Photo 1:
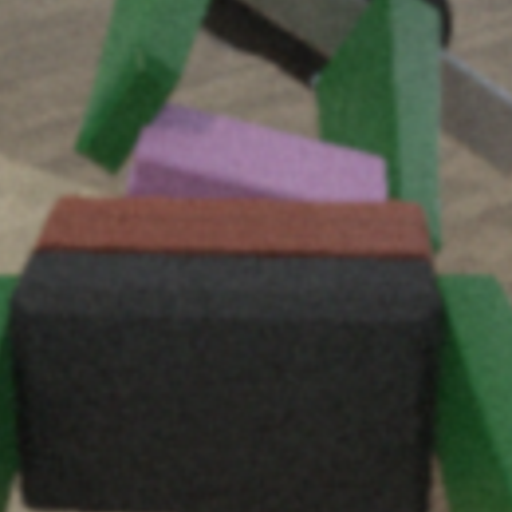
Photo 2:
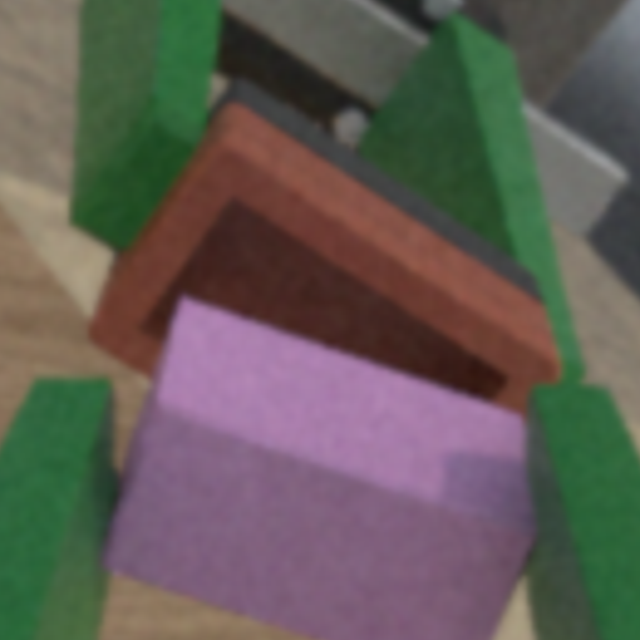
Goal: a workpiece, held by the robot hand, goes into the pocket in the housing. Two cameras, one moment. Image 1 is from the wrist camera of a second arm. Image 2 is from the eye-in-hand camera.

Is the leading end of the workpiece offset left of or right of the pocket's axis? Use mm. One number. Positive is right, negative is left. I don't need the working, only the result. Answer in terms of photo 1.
0.0
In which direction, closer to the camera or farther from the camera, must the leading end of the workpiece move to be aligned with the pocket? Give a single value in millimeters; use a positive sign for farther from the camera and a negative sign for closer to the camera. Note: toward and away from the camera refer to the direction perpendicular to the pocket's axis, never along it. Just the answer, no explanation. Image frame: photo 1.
-0.1
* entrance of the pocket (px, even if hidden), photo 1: (238, 303)
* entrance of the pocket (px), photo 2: (325, 354)
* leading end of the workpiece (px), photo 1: (245, 244)
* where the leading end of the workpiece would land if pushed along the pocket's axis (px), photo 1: (237, 303)
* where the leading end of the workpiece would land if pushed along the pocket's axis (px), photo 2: (324, 355)
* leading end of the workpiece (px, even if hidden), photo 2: (322, 431)
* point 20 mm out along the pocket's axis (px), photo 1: (248, 229)
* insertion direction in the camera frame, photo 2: [0.00, -0.26, 0.97]
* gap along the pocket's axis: 15.8 mm
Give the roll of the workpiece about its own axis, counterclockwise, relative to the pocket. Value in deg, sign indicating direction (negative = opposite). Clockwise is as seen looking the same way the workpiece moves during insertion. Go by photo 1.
14
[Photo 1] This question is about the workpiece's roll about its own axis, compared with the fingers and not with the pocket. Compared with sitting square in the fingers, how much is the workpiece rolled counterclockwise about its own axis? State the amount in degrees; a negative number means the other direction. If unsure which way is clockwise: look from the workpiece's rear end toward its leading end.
-19
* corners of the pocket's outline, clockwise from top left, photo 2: (231, 194), (511, 377), (413, 504), (137, 329)
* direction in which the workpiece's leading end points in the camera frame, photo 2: [0.00, -0.26, 0.97]
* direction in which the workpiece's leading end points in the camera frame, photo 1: [-0.06, 0.24, -0.97]
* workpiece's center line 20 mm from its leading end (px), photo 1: (255, 182)
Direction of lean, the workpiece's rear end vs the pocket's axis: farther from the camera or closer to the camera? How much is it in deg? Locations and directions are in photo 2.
0°
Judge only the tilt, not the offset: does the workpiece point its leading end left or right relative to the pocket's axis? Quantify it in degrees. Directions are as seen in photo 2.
0°
